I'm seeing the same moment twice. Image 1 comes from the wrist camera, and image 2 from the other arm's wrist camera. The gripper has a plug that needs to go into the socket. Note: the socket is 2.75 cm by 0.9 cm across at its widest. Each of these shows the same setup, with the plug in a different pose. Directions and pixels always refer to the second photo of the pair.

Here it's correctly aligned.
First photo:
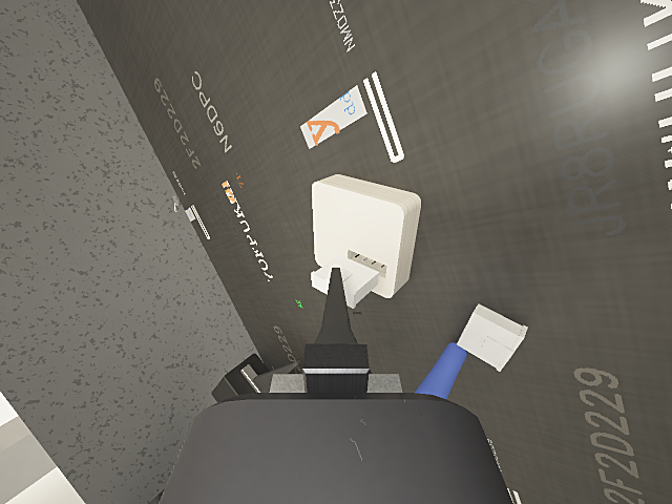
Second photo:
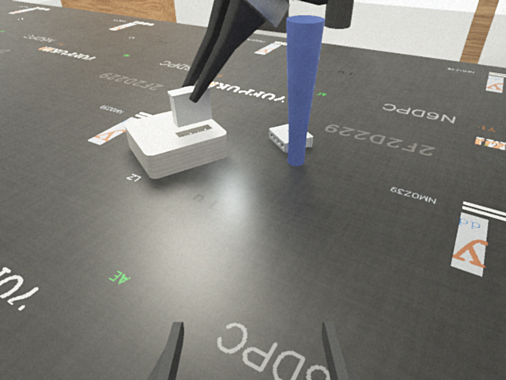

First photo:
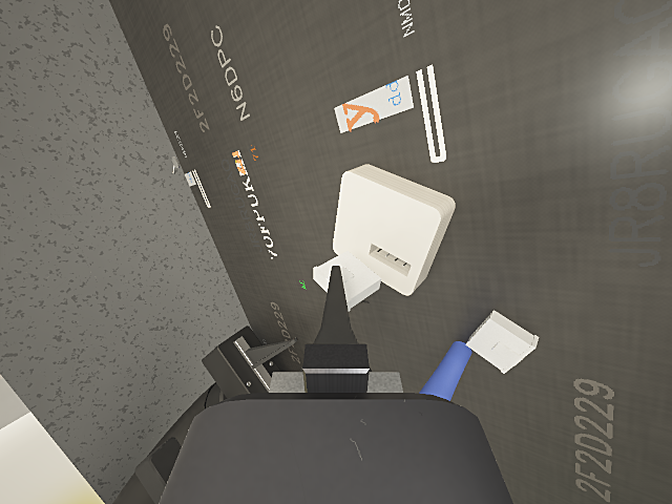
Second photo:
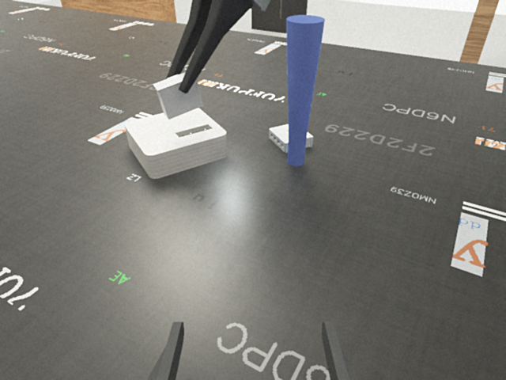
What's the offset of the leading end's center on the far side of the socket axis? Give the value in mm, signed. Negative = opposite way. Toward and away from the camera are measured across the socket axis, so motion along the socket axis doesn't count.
-2.5
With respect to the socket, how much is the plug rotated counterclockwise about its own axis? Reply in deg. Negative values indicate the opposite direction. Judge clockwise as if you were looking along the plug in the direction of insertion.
-1
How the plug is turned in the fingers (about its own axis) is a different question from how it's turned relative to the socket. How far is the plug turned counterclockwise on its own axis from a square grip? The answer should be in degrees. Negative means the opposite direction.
-10

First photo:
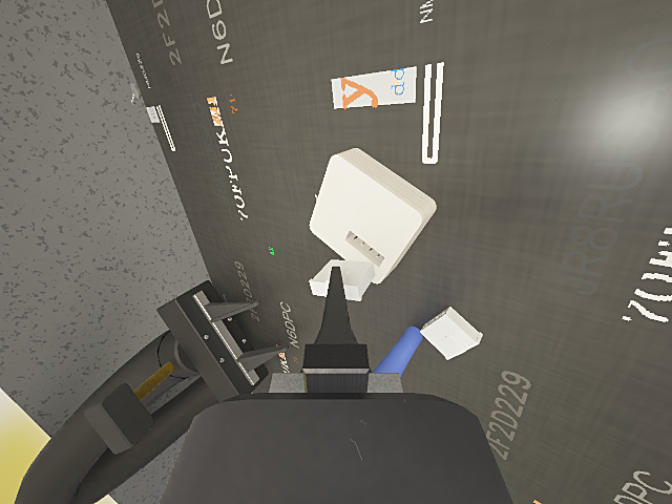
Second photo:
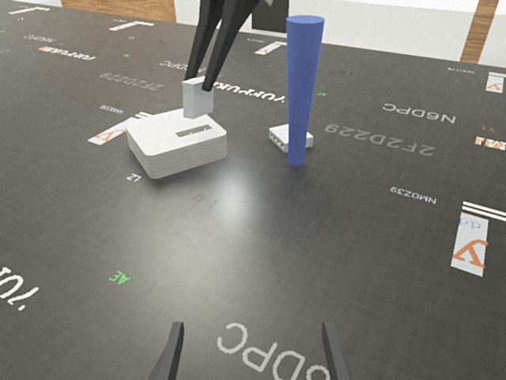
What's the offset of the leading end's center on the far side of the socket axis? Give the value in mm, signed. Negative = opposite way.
-2.8
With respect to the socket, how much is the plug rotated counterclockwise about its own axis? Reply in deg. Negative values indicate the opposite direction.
+35
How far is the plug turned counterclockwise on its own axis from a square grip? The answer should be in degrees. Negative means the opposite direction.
+13
